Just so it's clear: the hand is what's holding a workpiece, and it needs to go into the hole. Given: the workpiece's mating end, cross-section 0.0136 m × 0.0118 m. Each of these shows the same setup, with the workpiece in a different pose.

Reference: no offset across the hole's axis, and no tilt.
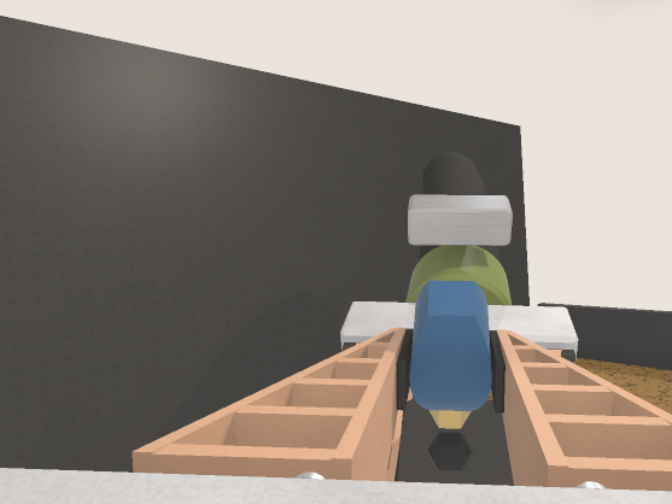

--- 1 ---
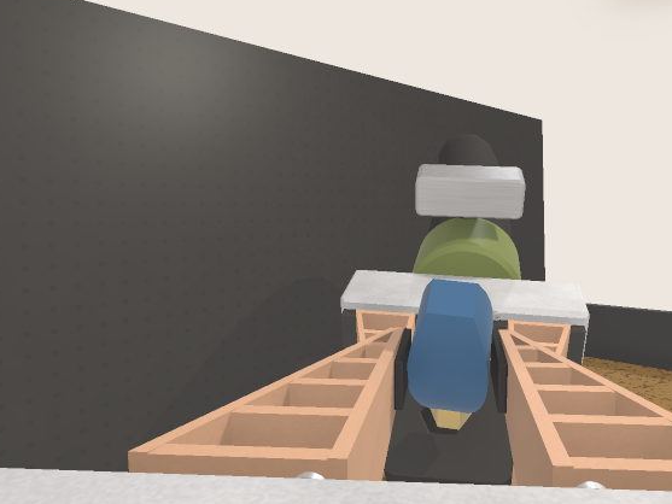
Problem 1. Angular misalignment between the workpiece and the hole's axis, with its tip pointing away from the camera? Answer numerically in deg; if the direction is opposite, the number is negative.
0
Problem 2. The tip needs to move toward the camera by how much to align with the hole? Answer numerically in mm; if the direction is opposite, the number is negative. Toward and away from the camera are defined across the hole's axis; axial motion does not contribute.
-3
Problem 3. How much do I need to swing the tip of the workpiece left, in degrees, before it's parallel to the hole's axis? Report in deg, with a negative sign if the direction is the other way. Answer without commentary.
0
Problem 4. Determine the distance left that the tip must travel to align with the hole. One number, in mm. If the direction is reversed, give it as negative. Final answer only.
2
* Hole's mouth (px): x=443, y=413
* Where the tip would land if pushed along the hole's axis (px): x=450, y=421
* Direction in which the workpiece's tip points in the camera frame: [0.02, 0.74, 0.67]

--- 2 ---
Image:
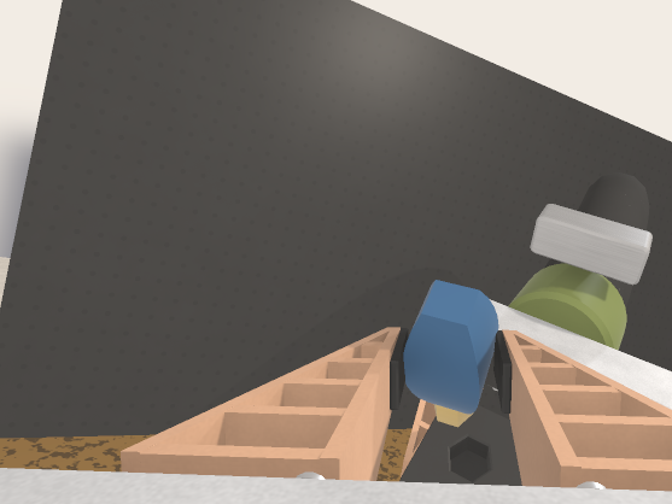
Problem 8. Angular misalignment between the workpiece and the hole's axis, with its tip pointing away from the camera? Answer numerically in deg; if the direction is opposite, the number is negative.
3
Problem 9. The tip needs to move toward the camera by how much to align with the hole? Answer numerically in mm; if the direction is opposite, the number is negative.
5
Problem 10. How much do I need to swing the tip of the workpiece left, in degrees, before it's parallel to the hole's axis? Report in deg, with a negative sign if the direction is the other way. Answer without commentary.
1
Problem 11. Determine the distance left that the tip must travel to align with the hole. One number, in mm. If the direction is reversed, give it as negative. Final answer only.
-6
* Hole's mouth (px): x=469, y=457
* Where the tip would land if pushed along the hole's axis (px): x=452, y=442
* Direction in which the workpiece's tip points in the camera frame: [0.04, 0.71, 0.70]

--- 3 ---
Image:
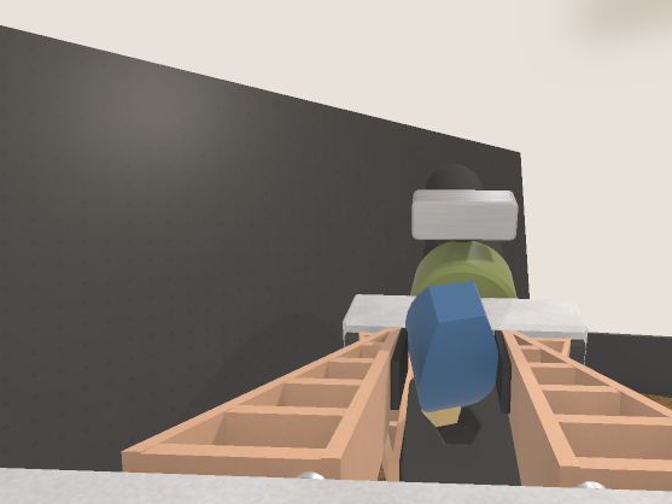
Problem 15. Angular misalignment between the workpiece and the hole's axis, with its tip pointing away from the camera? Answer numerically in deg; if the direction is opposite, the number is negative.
6
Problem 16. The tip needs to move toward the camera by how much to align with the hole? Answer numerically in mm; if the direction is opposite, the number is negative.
-1
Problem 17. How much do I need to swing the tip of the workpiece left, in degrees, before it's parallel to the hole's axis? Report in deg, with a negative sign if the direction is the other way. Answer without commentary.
-4
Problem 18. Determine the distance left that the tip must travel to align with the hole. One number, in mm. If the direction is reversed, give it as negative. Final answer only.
-5
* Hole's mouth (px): x=458, y=424
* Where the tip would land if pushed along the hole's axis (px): x=442, y=427
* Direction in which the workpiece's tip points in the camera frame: [-0.05, 0.72, 0.69]

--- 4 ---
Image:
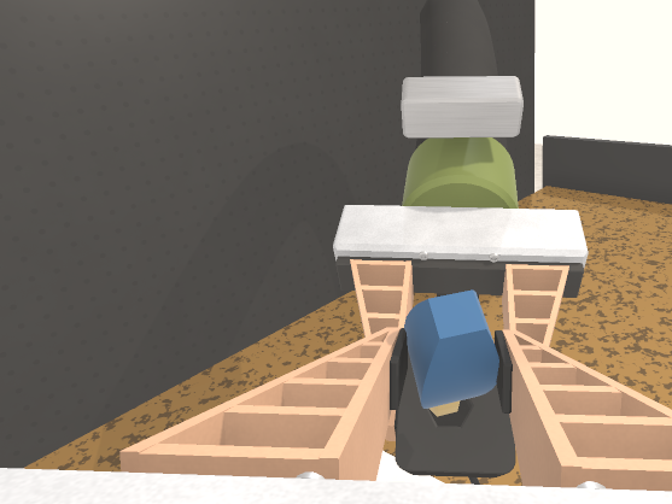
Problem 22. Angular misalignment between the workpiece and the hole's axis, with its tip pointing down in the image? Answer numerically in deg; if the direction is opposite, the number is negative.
11
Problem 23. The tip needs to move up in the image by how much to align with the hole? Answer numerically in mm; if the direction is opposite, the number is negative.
-1
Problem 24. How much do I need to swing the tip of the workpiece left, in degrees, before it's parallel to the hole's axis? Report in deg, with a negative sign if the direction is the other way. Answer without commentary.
-4
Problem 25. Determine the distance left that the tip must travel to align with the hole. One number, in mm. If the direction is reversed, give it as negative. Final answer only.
-2
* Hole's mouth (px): x=449, y=405
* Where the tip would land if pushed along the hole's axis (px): x=442, y=402
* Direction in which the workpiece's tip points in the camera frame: [-0.05, 0.62, 0.78]

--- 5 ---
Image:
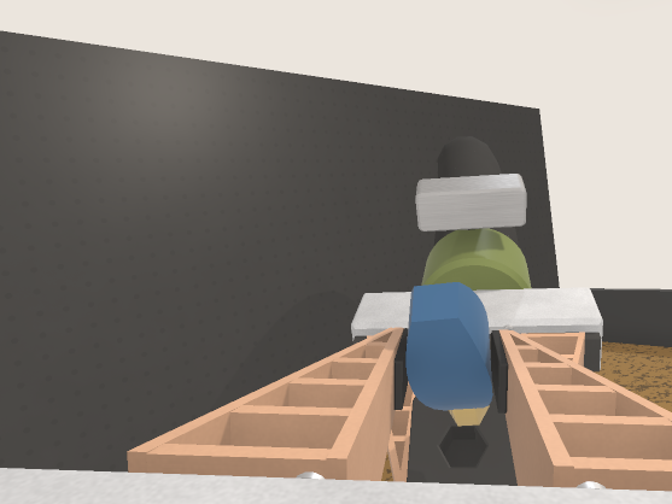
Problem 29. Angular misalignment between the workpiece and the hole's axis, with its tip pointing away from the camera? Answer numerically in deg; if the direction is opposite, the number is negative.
1
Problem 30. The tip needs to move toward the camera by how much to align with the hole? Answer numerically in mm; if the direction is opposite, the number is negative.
6
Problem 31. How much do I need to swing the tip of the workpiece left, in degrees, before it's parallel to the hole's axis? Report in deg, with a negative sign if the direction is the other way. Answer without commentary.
6
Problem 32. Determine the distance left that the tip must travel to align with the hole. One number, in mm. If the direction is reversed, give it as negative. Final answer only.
3
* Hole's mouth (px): x=462, y=445
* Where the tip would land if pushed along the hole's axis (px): x=470, y=426
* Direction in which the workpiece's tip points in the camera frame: [0.20, 0.71, 0.68]

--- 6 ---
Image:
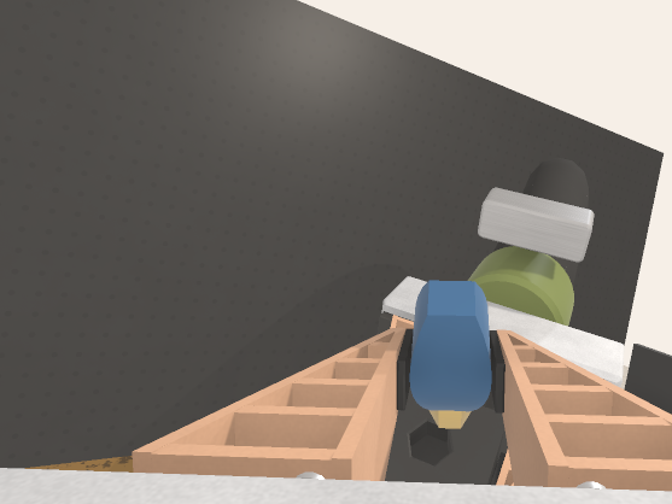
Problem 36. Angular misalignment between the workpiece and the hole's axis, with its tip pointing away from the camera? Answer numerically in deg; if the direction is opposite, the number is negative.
0
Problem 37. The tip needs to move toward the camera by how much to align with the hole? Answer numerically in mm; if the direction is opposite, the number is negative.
2
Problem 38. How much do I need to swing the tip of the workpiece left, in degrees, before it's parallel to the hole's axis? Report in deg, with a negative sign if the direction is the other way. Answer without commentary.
2
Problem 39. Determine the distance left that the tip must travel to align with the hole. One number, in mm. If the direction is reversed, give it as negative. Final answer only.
6
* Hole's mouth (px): x=430, y=441
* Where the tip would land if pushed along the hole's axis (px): x=448, y=437
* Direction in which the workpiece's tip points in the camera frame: [0.02, 0.74, 0.67]

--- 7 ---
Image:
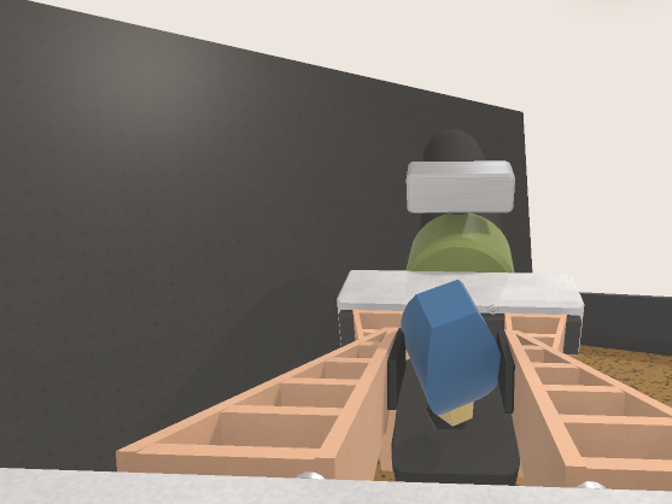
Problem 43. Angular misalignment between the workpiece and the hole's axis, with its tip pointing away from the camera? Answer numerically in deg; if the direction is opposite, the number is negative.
3
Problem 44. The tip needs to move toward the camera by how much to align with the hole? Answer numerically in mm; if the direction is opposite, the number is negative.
-3
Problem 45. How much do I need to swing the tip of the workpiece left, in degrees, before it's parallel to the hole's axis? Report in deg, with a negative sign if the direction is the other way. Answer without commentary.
3
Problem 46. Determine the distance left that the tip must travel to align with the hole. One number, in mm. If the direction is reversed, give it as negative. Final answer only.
2
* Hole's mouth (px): x=449, y=408
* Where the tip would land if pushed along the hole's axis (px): x=455, y=416
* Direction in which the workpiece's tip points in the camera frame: [0.07, 0.70, 0.71]
